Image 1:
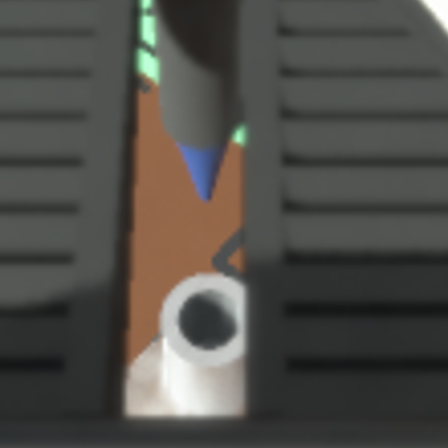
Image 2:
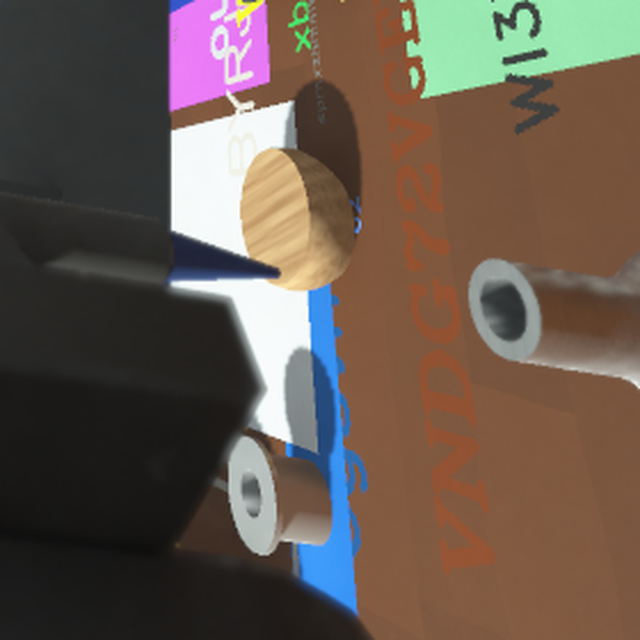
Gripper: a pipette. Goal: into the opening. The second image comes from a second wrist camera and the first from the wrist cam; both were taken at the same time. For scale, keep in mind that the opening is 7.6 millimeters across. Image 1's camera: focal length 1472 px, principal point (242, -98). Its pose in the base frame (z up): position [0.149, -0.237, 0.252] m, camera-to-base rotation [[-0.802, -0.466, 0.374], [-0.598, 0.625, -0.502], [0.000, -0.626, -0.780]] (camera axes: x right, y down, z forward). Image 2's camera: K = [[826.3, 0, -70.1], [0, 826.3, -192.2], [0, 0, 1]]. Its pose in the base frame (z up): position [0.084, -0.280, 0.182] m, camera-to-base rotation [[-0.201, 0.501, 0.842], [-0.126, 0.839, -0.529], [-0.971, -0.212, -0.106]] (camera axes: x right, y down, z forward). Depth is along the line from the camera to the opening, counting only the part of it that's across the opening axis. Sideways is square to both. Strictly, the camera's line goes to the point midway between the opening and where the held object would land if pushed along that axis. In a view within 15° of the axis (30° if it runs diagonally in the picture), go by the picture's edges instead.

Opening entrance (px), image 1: (209, 319)
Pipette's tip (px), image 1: (205, 195)
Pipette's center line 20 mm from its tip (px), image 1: (201, 93)
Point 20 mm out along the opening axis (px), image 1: (205, 245)
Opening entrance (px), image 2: (503, 308)
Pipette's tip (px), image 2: (278, 273)
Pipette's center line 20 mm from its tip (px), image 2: (130, 248)
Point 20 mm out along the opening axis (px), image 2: (365, 285)
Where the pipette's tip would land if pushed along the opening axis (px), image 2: (506, 310)
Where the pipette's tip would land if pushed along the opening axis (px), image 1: (211, 323)
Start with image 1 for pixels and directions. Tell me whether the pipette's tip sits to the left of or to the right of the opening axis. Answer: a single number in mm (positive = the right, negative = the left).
0.2
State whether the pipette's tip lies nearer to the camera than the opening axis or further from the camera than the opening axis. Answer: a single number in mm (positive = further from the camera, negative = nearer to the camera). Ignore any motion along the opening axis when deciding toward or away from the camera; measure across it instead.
-0.6
